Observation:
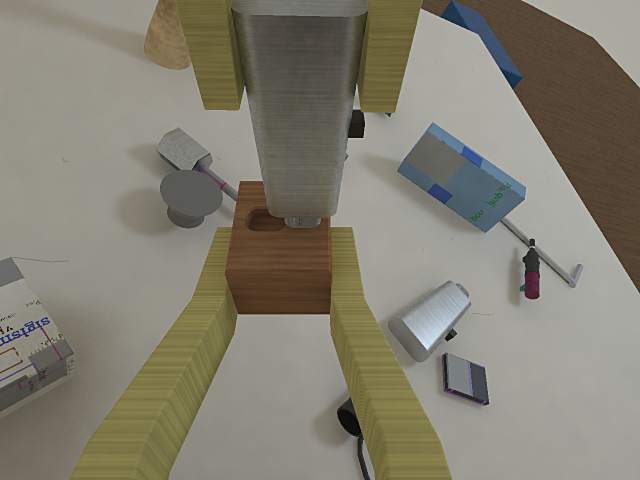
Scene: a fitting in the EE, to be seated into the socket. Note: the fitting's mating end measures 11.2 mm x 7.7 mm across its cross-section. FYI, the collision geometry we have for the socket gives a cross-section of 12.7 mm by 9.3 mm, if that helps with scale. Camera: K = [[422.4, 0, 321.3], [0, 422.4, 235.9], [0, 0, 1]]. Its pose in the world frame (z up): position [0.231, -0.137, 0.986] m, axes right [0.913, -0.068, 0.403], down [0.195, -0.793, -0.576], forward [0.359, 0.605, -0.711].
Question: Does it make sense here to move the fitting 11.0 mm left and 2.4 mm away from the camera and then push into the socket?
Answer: Not yet. Tilt the fitting's tail end 2 degrees left and 5 degrees towards the camera, pivoting on its tip. Then make that move, and slide it straight in.

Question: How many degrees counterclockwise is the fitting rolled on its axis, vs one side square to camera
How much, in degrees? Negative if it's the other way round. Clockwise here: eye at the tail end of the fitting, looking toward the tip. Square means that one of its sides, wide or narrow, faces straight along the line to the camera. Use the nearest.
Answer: -2

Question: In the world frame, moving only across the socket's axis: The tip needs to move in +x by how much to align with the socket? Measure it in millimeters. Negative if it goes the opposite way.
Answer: -10.2

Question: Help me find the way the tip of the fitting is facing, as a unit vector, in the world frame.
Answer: [0.37, -0.09, -0.92]

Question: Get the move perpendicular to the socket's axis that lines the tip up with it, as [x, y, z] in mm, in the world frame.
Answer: [-10.2, 1.7, -4.5]

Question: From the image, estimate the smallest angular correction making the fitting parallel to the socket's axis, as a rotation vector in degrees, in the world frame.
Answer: [5, -2, 2]
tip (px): (302, 219)
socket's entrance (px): (266, 218)
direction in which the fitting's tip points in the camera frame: [-0.02, 0.67, 0.74]
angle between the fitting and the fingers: 0 degrees
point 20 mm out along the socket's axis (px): (259, 171)

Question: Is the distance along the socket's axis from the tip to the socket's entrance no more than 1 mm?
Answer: yes
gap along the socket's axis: 0.9 mm
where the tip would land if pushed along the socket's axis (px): (302, 220)
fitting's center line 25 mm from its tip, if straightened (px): (299, 157)
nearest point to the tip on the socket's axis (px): (266, 216)
